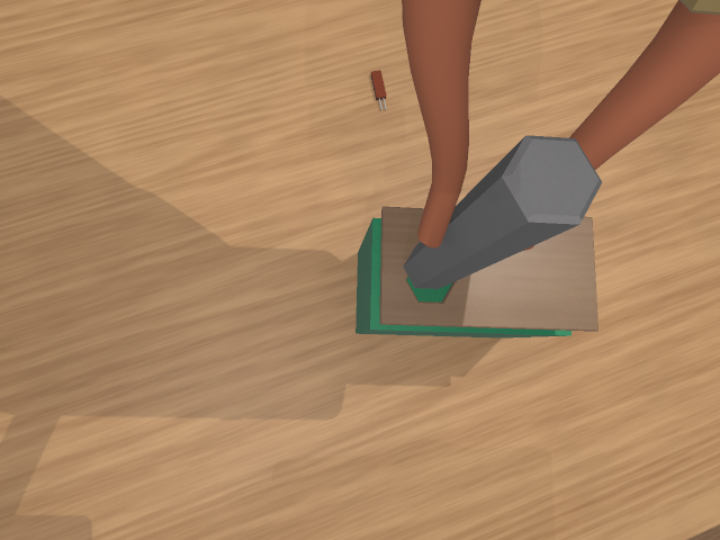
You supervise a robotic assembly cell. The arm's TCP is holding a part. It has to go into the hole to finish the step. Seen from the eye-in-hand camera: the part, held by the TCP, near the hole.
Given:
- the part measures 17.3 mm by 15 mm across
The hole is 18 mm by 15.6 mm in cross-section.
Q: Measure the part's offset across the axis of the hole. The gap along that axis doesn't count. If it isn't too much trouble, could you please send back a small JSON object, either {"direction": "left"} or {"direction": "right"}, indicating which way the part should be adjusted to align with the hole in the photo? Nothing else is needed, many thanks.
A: {"direction": "right"}
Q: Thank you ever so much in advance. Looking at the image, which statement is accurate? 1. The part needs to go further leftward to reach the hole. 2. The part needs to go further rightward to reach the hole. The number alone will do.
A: 2
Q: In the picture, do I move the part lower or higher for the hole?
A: Move it lower in the picture.
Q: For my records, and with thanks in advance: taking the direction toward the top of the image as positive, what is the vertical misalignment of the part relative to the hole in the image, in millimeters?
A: +4.0 mm
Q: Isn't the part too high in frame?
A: Yes
